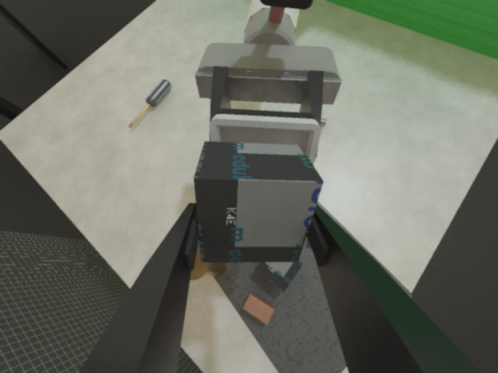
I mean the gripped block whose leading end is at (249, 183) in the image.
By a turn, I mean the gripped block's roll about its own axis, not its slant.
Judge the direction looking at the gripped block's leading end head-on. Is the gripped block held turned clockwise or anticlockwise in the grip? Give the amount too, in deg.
Anticlockwise, 2.3°
